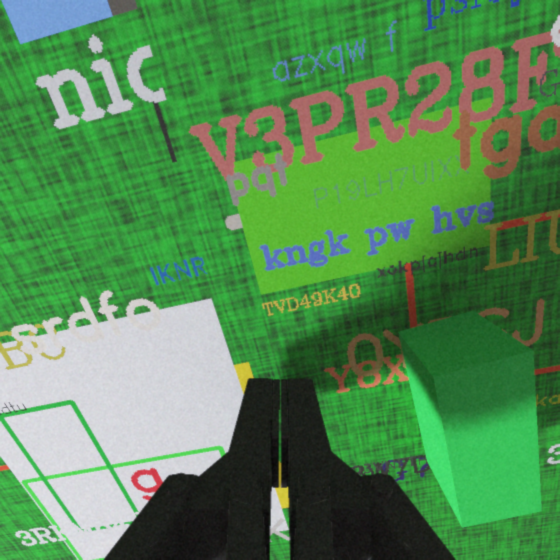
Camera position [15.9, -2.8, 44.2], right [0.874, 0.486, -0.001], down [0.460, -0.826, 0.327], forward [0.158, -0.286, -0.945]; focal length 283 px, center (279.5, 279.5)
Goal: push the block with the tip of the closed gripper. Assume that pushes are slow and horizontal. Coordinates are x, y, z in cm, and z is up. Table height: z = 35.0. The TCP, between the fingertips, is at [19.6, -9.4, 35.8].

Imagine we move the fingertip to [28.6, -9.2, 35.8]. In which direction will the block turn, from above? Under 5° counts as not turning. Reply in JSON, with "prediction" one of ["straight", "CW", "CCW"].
{"prediction": "CCW"}

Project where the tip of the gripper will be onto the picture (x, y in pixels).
[473, 481]

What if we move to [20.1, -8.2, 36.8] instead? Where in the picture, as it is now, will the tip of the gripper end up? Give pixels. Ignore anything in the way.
[312, 402]

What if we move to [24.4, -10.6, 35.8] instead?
[371, 468]
